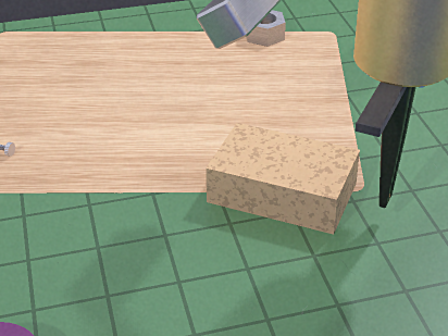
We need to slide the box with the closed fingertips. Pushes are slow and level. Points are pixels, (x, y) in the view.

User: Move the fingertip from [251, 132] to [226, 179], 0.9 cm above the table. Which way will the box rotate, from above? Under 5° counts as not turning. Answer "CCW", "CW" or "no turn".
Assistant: CCW
